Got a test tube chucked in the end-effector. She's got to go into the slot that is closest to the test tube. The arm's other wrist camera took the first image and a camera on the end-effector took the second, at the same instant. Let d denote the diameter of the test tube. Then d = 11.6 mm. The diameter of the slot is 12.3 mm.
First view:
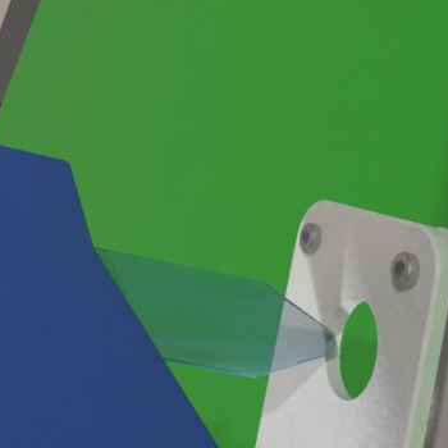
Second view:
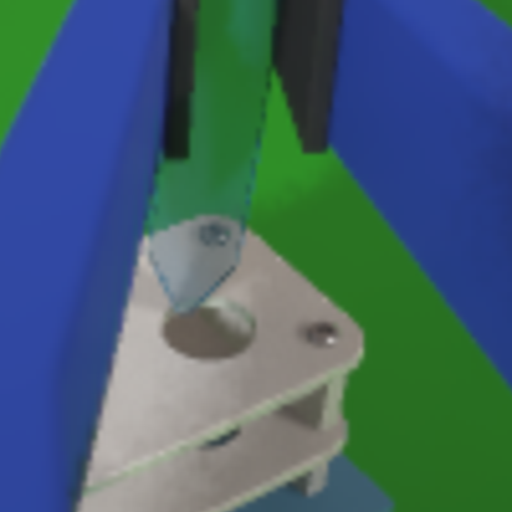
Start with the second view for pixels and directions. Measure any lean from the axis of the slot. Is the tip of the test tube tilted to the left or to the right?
The tip is tilted to the left.

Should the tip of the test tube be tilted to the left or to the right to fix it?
The tip should be tilted to the right.

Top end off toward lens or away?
toward

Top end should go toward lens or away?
away

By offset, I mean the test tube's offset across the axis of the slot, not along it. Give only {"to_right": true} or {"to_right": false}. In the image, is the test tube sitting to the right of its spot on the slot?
{"to_right": false}

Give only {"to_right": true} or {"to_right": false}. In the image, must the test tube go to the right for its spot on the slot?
{"to_right": true}

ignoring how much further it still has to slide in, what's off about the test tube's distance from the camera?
it's too far

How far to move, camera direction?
3.2 mm toward the camera.

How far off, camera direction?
3.2 mm too far from the camera.
